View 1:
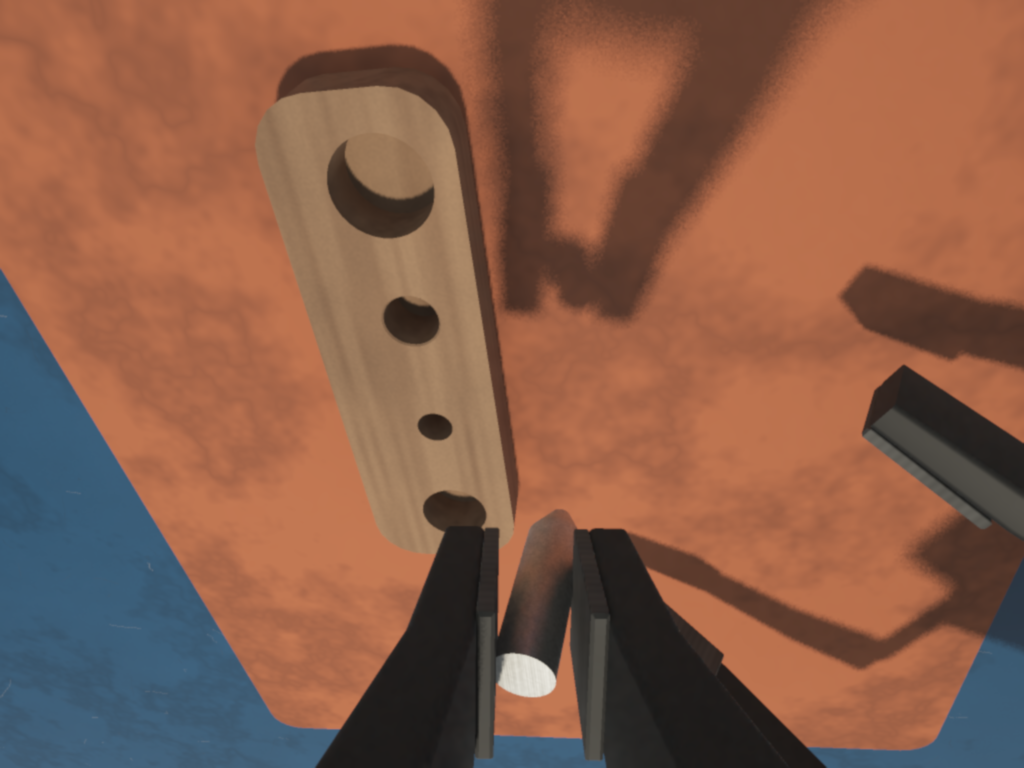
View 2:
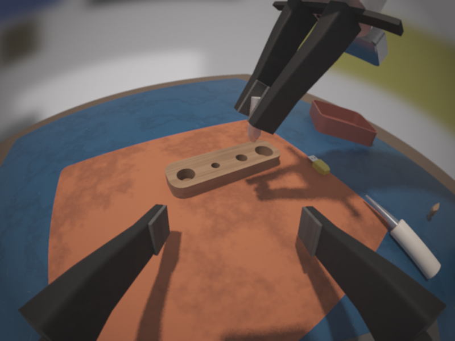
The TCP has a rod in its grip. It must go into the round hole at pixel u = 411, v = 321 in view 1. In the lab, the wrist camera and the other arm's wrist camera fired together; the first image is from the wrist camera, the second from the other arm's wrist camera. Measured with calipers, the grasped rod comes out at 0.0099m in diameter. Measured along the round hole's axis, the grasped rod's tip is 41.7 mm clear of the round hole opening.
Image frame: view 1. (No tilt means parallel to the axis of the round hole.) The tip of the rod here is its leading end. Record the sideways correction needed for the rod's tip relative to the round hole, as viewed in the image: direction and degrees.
Left, 8°

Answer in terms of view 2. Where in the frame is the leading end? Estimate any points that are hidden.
[253, 141]

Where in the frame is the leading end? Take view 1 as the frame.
[560, 516]

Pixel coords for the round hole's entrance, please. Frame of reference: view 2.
[241, 157]

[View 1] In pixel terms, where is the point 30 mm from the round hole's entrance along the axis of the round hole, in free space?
[377, 405]

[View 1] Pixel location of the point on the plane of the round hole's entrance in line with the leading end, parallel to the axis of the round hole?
[568, 380]

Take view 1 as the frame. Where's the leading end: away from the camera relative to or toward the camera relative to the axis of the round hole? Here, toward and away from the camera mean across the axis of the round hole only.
away

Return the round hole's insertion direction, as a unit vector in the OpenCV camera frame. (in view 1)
[0.09, -0.60, 0.79]

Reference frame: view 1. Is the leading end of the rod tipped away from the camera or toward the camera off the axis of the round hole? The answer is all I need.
away

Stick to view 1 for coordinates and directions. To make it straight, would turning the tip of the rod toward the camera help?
Yes

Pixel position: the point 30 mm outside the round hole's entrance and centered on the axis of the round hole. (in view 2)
[244, 132]

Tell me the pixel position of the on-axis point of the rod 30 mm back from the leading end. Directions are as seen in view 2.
[257, 102]

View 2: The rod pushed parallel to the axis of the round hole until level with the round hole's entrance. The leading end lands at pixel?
[246, 182]

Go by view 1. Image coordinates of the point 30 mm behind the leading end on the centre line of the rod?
[527, 654]

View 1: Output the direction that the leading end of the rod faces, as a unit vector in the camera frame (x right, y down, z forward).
[0.22, -0.54, 0.81]

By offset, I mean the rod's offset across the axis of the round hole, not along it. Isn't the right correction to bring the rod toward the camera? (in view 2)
No

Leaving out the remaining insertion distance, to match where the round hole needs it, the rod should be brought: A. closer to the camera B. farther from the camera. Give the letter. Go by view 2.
B

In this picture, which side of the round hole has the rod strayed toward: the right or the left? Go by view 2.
It has strayed toward the right.

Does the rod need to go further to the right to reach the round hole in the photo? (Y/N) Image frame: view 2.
N
